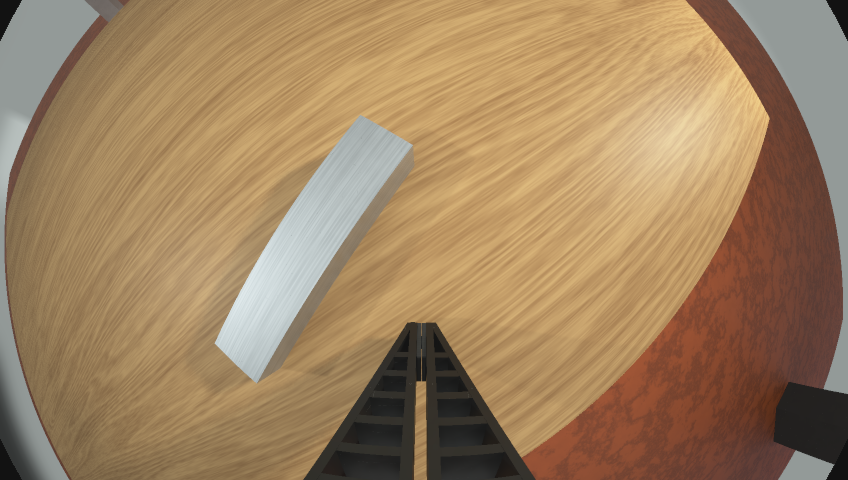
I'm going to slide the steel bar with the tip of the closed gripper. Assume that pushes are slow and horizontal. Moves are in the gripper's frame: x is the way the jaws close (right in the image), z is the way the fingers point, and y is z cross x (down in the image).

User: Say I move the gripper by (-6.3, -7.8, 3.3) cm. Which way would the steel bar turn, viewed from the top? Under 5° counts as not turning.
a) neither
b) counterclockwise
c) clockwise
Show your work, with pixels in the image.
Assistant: The push goes from (421, 334) to (312, 178).
In the image, it goes mostly up.
The center of mass is at (309, 253).
The push's line passes right of the center of mass.
Pushing up, right of the center of mass, turns it counterclockwise.
Answer: b

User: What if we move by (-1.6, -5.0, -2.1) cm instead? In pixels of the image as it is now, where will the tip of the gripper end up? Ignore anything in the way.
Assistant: (382, 260)
